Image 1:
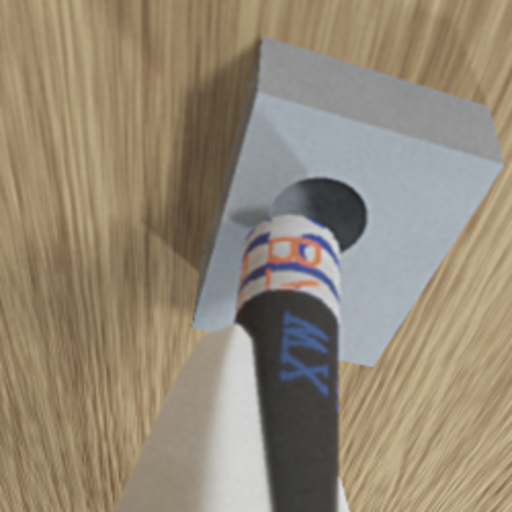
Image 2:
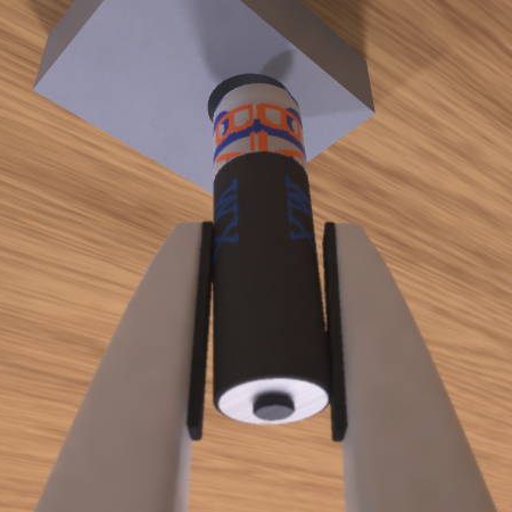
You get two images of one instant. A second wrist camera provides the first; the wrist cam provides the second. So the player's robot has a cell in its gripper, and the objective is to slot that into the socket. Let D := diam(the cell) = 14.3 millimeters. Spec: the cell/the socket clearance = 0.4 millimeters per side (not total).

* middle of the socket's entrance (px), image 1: (318, 220)
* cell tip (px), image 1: (290, 253)
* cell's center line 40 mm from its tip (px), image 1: (276, 483)
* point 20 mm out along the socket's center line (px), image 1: (319, 315)
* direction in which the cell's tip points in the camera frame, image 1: [0.06, -0.81, 0.58]
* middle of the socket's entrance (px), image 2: (251, 109)
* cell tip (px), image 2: (257, 117)
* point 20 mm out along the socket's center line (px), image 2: (251, 195)
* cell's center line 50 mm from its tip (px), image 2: (273, 403)
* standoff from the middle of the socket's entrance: 0.66 cm
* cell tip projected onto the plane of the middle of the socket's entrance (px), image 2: (256, 90)
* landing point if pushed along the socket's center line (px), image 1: (291, 224)
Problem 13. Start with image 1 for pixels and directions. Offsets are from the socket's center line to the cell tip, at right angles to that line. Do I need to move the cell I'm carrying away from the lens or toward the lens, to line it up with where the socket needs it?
I need to move it toward the lens.
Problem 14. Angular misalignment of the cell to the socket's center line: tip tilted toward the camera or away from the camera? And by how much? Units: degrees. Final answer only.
away, 1°
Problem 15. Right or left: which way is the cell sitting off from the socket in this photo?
left
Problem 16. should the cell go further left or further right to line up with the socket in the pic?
further right
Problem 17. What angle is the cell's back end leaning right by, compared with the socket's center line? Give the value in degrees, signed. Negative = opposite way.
-2
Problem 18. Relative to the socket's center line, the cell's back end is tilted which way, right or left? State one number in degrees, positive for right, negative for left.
-2
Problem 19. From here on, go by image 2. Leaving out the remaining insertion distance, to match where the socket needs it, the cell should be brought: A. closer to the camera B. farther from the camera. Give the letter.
B
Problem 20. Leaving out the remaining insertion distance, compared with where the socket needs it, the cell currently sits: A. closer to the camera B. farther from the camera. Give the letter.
A
